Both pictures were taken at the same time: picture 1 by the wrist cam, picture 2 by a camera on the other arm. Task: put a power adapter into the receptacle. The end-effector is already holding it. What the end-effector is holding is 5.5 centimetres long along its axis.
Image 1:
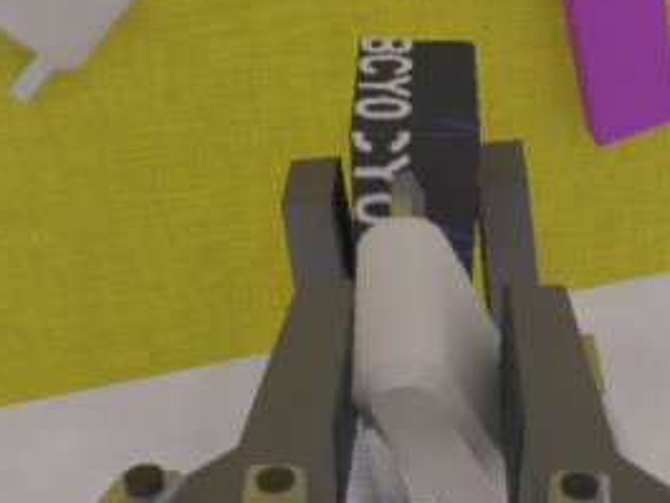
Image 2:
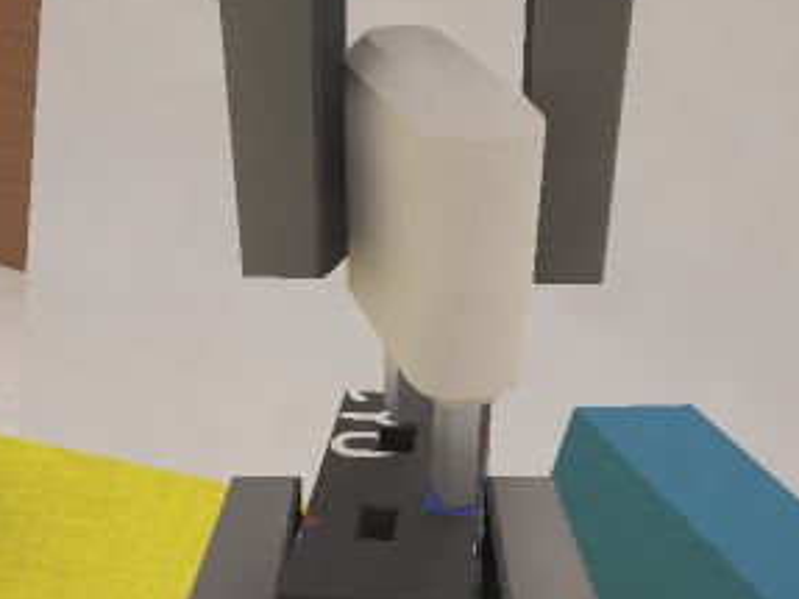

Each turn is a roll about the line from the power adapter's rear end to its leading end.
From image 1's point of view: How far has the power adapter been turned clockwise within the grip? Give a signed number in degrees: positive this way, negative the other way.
-24

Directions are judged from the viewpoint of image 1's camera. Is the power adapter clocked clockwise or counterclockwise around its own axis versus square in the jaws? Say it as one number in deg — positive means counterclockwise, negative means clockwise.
24

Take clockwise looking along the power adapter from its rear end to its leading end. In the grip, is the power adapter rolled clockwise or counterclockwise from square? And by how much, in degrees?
Counterclockwise, 24°
